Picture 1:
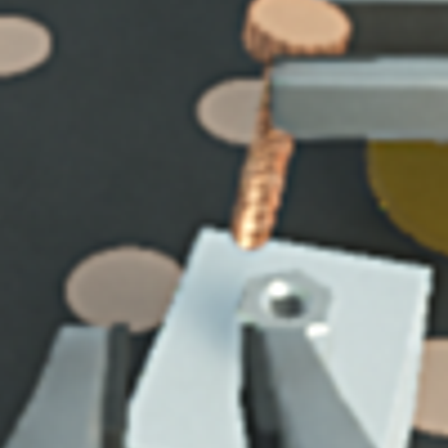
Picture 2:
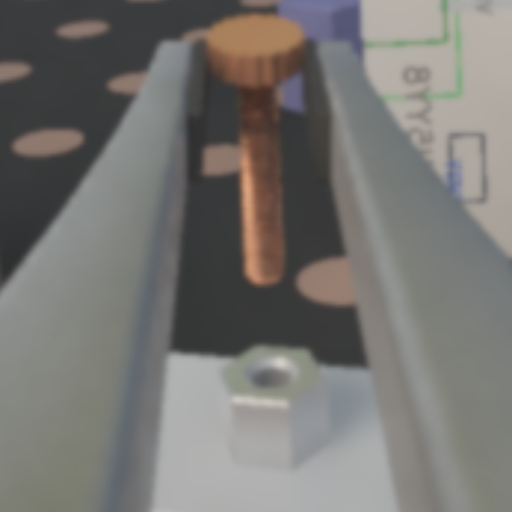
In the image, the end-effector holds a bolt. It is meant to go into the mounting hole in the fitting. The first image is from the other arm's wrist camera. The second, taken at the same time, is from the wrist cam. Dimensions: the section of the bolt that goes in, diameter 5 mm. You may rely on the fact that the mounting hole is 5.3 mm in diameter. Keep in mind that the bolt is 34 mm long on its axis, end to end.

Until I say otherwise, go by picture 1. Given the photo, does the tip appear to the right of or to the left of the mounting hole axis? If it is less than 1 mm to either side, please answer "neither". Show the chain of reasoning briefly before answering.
Tip at (248, 239), mounting hole at (286, 301)
Gap along the axis ≈ 11.0 mm
Pushed straight in, it lands at (247, 301)
Its miss has a component of 39.8 px to the left
Scale that way ≈ 7.45 px/mm
Offset = 39.8 / 7.45 = 5.3 mm
Answer: Left

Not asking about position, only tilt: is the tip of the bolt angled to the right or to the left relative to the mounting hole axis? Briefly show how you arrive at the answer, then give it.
Tip at (248, 239)
30 mm back along its center line: (292, 48)
If it were straight, that would be at (253, 49)
The difference has a component of 38.7 px to the right
At about 8.34 px/mm, that's 38.7 / 8.34 = 4.6 mm
Its upper end leans asin(4.6 / 30) = 9° that way, so its tip points to the left
Answer: Left

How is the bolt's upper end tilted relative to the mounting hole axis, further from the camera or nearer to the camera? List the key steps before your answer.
If it were straight, the bolt would be seen about 49° from end-on
It's seen about 52° from end-on
Its upper end leans 52 - 49 = 3° further from the camera, so its tip points nearer to the camera
Answer: Further
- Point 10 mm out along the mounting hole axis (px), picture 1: (289, 245)
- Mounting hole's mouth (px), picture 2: (271, 372)
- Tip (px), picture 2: (264, 273)
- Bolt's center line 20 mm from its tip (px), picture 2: (259, 138)
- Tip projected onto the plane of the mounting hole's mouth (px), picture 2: (269, 350)
